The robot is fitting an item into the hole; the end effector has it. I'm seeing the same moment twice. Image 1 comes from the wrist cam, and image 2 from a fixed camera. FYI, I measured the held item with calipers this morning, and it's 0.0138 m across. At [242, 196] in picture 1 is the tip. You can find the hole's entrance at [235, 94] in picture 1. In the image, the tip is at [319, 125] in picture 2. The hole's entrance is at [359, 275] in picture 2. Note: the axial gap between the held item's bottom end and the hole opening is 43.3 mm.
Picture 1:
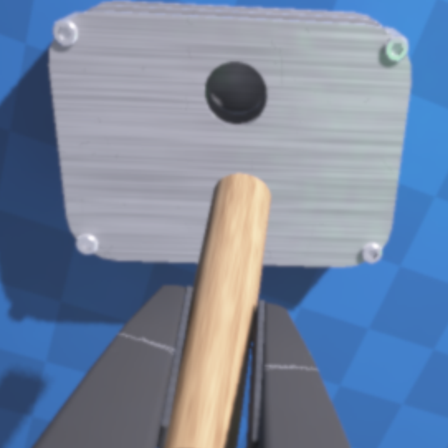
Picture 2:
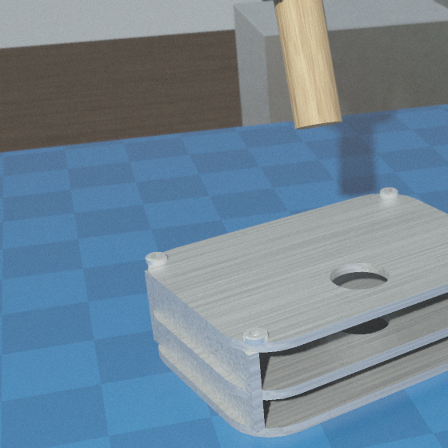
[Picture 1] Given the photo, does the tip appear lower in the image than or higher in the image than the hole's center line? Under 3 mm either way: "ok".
lower
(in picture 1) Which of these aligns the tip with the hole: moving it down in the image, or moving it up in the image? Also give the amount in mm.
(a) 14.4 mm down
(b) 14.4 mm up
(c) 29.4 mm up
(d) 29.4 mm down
b
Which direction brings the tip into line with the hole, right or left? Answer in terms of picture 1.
left
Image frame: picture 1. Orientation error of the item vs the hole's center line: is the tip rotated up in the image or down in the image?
up
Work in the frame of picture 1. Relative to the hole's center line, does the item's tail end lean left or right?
left
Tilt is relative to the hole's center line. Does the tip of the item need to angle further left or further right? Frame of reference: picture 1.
Further left
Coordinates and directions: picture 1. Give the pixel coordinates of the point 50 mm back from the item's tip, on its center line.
[211, 370]
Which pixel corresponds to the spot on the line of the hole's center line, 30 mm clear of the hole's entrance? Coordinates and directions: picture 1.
[231, 121]
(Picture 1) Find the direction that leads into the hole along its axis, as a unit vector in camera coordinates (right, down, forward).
[-0.03, -0.50, 0.87]
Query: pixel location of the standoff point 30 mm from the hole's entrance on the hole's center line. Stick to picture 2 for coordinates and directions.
[357, 180]
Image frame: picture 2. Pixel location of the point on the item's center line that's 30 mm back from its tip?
[301, 19]
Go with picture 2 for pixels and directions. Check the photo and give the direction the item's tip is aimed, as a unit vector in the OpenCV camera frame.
[0.16, 0.98, 0.12]
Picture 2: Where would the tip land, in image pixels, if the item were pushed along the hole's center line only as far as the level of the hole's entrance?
[324, 262]
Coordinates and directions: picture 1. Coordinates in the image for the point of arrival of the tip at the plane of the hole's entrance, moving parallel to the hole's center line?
[245, 145]
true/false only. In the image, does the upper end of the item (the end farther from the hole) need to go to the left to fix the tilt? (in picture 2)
false
